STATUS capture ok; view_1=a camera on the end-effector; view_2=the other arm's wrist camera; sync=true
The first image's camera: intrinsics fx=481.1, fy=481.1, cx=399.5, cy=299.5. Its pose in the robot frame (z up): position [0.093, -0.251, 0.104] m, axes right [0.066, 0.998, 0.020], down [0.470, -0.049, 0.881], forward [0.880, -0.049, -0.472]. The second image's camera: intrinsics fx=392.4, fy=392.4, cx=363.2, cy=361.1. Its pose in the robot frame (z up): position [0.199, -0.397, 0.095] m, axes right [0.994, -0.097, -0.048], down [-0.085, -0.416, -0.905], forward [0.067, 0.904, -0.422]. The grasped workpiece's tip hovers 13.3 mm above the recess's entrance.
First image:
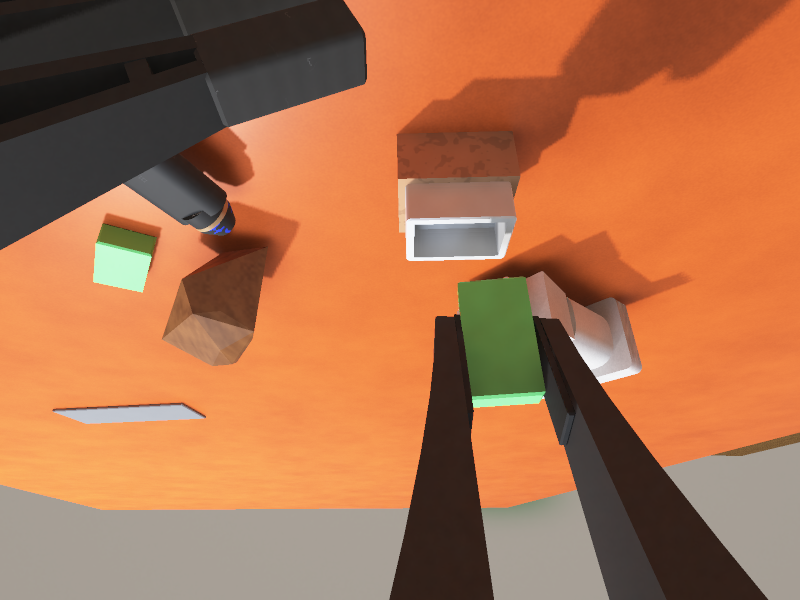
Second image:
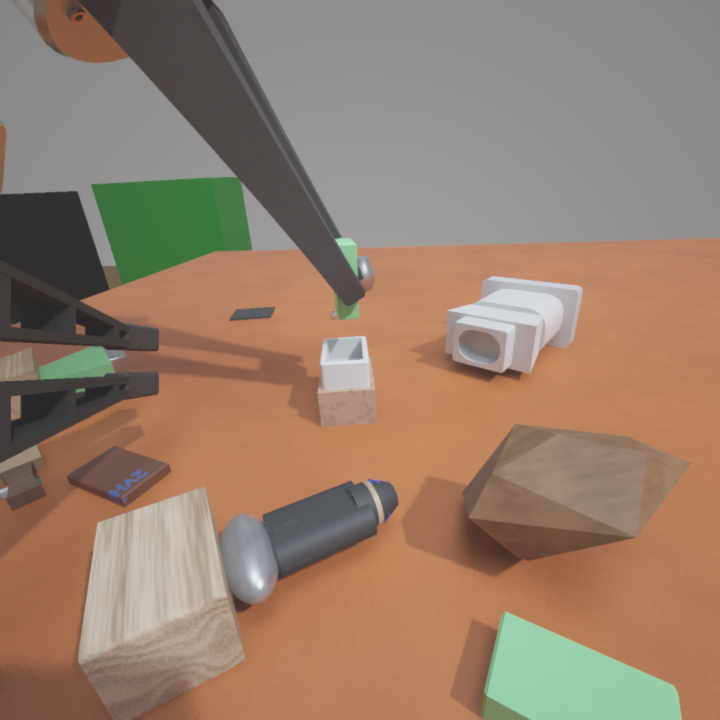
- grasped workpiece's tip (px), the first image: (490, 285)
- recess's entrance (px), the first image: (458, 240)
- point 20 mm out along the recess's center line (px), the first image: (464, 306)
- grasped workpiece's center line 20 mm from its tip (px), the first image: (500, 357)
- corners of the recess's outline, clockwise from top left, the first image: (414, 224), (508, 222), (498, 255), (413, 257)
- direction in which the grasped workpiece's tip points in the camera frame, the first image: [-0.04, -0.89, 0.45]
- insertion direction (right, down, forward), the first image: [-0.02, -0.88, 0.47]
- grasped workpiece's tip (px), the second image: (346, 314)
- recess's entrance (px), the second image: (344, 349)
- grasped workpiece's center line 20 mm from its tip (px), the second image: (344, 267)
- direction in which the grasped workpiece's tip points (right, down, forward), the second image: [0.02, 0.91, 0.41]
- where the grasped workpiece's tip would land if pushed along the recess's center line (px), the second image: (348, 342)
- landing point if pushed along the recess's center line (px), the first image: (484, 244)
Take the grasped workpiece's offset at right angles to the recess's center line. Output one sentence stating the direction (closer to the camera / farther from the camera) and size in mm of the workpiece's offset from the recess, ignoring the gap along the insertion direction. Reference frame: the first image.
The workpiece is 3 mm farther from the camera.
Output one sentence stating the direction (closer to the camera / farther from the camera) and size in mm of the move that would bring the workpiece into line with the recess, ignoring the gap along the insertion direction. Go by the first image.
Move it 3 mm closer to the camera.
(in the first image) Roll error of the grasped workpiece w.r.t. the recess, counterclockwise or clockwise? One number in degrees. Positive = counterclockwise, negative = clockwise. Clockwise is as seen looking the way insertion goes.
6
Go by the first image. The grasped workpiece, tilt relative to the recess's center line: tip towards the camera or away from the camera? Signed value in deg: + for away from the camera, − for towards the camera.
-2
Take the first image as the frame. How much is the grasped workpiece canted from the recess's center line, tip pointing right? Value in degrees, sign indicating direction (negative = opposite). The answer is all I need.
-1
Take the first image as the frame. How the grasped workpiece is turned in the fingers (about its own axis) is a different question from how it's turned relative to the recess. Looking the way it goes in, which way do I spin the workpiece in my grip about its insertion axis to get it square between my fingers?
Clockwise
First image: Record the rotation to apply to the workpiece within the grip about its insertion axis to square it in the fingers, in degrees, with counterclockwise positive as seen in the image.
-6°
